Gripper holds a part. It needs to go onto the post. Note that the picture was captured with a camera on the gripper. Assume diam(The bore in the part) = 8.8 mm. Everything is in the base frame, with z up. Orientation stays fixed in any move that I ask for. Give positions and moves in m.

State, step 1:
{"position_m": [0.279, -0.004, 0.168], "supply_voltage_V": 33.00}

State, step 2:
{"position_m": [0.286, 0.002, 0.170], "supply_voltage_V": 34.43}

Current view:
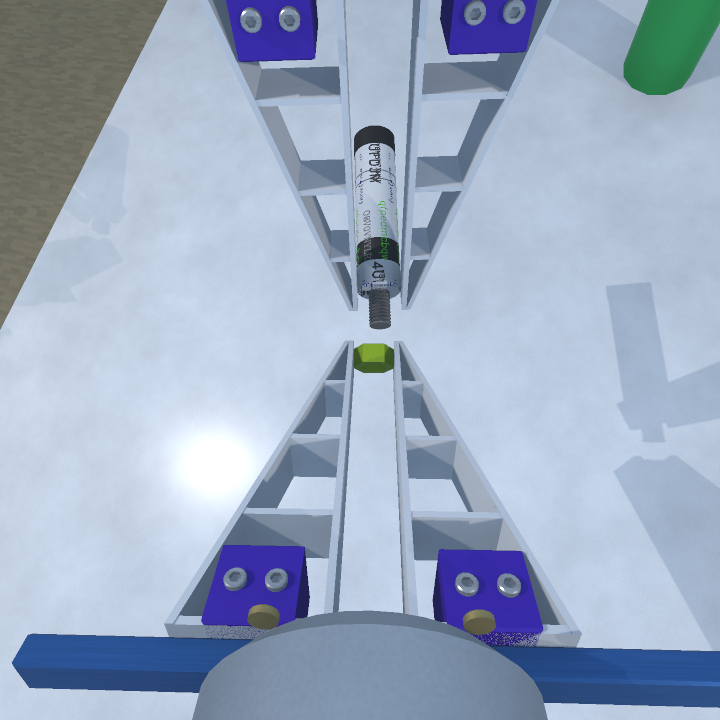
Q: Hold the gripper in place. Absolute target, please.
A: [0.286, 0.002, 0.170]
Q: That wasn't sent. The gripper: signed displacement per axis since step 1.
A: [0.007, 0.006, 0.002]
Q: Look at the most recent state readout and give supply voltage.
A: 34.43 V
